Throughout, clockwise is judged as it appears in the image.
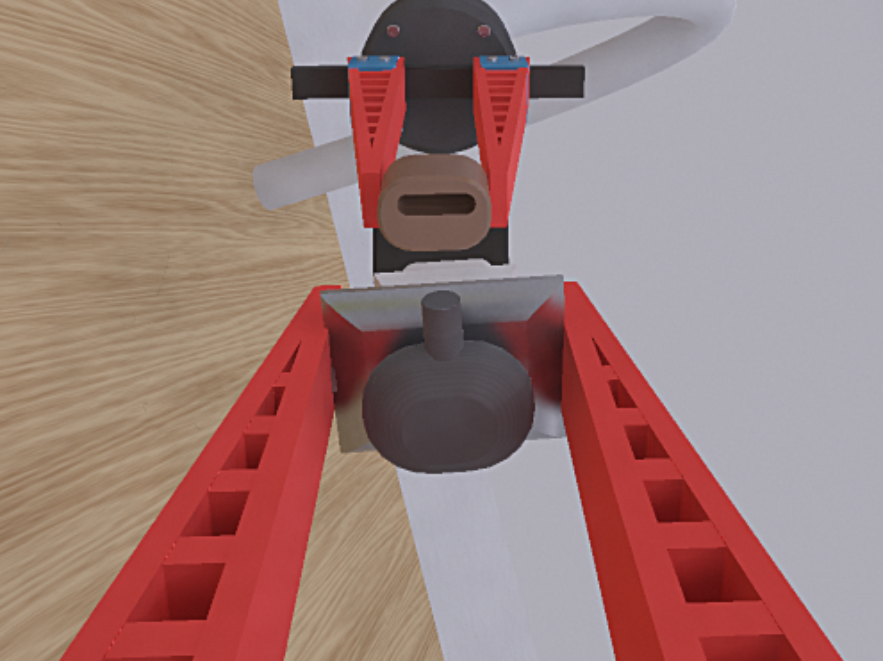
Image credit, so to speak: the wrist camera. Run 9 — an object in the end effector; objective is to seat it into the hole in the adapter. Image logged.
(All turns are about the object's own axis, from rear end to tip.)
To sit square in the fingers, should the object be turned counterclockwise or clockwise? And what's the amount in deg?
3° clockwise
